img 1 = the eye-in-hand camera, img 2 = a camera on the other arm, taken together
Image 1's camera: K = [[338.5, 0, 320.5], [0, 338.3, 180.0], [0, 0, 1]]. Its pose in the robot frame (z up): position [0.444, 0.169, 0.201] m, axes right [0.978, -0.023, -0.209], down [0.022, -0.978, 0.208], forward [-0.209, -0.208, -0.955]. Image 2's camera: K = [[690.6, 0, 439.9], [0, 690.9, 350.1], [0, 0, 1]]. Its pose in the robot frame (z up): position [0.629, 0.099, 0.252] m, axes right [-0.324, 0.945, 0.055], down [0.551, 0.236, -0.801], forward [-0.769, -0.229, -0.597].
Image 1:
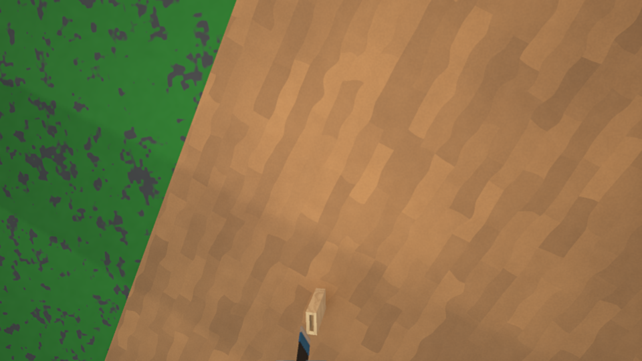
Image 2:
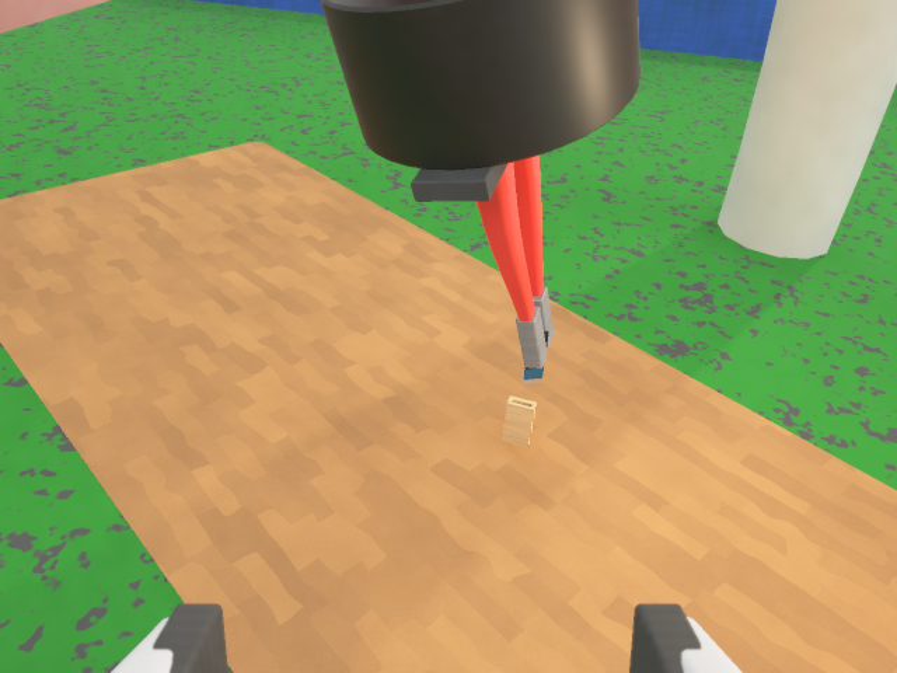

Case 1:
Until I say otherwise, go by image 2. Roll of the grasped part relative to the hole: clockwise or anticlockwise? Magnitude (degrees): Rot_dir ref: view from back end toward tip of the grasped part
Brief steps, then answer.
Across its tip, its midline runs from [523, 385] to [541, 383]
Matched to the hole, that would run from [523, 382] to [541, 386]
So it's rolled about 26° anticlockwise
So: anticlockwise, 26 degrees

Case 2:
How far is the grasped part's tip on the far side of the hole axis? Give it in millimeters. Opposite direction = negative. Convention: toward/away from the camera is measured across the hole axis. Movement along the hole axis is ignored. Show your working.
Image 2: tip at [532, 384], hole at [522, 402]
Image 1: tip at [305, 332], hole at [311, 323]
Let g be the gap along the axis, d the offset away from image 2's camera, and s the offset to the right in image 2
s ≈ 2.8 mm
In image 2 it looks 7.9 mm out along the axis: 0.76 g + 0.64 d = 7.9
In image 1 it looks -0.9 mm across the axis (right is positive): -0.89 d - 0.46 s = -0.9
Solving: g = 10.8 mm, d = -0.4 mm
So: -0.4

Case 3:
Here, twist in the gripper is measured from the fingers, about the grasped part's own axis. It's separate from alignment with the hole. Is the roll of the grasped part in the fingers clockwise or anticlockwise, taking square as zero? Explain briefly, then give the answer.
Across its tip, its midline runs from [523, 385] to [541, 383]
Square in the fingers, that would run from [523, 382] to [541, 386]
So it's rolled about 26° anticlockwise
So: anticlockwise

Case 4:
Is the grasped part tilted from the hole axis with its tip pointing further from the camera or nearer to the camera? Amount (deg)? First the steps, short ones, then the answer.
Tip at [532, 384]
10 mm back along its center line: [534, 368]
If it were straight, that would be at [535, 365]
The difference has a component of 2.8 px nearer to the camera
At about 1.52 px/mm, that's 2.8 / 1.52 = 1.8 mm
Its back end leans asin(1.8 / 10) = 10° that way, so its tip points further from the camera
So: further, 10 degrees

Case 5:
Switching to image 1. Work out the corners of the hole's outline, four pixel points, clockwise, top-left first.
[309, 315], [313, 315], [313, 331], [309, 331]

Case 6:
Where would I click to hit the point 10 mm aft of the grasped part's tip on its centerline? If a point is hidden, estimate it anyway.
[303, 348]

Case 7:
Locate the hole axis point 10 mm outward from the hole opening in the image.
[305, 337]

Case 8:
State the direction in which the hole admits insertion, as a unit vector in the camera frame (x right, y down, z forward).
[0.21, -0.21, 0.96]

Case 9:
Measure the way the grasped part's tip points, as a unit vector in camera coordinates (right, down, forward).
[0.03, -0.21, 0.98]

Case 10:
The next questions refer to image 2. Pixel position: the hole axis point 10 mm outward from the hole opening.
[525, 384]

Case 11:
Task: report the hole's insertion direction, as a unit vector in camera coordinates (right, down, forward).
[-0.06, 0.80, 0.60]

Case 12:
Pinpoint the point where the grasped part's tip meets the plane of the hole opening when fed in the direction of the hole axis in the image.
[528, 404]

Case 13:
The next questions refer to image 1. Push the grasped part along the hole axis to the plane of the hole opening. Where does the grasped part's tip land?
[311, 318]

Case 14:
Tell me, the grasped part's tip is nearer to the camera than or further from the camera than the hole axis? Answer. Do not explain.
nearer

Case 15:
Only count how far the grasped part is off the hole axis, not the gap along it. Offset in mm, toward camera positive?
2.6 mm
